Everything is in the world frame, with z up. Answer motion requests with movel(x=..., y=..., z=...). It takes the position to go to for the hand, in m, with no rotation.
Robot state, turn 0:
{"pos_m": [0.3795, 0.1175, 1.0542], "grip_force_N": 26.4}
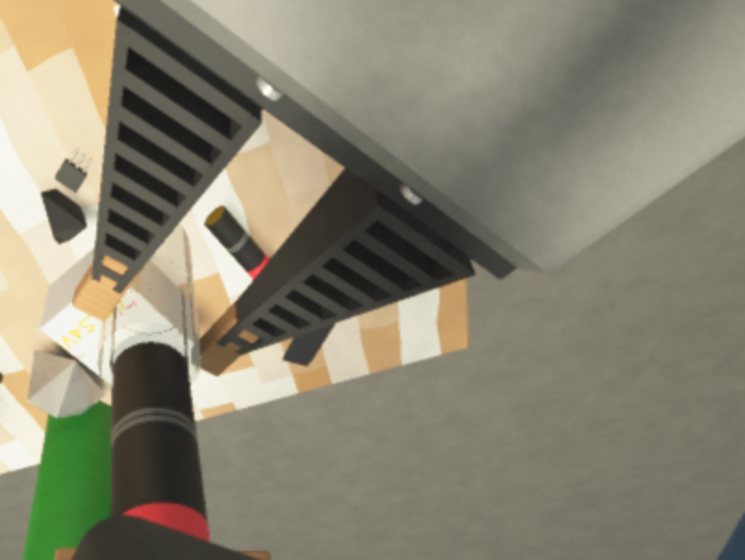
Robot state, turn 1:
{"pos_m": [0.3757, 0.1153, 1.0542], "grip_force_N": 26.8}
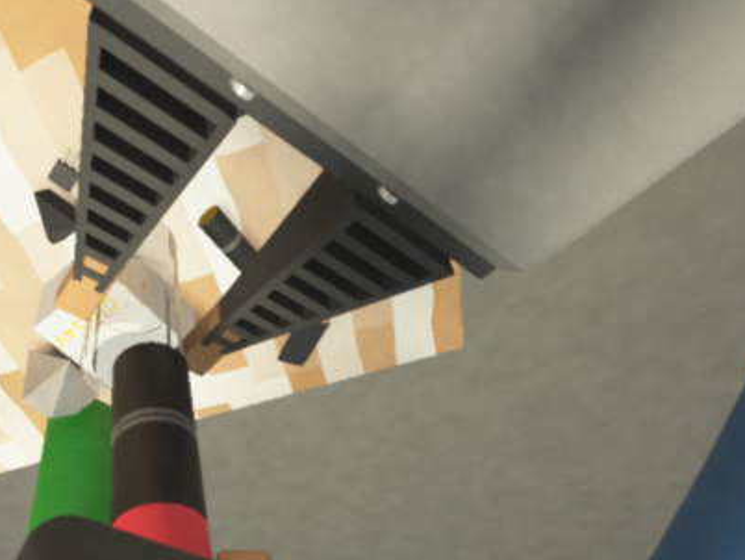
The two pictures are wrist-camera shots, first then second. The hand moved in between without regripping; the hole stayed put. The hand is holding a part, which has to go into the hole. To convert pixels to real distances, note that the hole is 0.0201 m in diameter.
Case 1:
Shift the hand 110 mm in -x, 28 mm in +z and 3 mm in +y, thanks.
movel(x=0.2657, y=0.1183, z=1.0822)
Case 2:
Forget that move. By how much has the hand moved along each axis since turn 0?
[-0.0038, -0.0022, 0.0000]
